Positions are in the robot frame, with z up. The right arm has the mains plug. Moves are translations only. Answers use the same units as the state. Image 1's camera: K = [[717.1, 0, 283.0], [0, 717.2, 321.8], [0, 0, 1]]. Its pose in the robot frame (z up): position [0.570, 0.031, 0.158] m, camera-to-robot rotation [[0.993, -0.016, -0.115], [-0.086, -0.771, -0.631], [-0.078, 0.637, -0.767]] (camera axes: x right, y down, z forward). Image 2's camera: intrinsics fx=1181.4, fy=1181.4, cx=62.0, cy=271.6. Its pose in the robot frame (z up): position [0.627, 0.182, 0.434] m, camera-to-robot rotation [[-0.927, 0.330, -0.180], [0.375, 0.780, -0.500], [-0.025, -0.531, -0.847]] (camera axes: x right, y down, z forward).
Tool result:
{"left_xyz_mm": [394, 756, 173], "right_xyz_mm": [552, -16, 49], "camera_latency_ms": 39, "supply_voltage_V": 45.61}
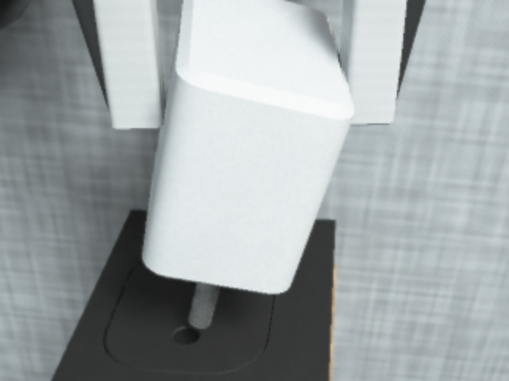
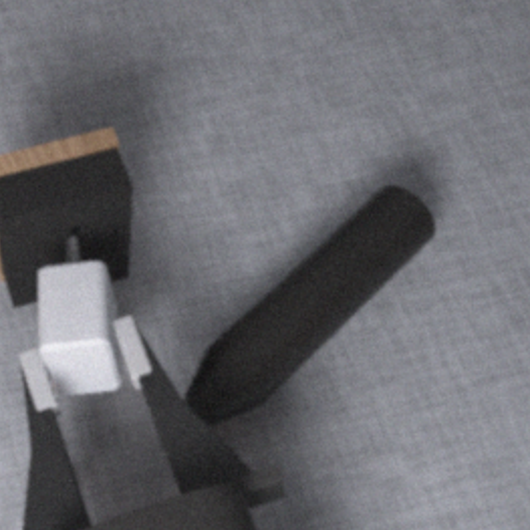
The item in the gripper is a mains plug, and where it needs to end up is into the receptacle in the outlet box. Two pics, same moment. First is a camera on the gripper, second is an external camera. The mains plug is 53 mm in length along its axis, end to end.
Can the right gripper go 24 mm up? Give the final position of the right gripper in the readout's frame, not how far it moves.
[552, -16, 73]
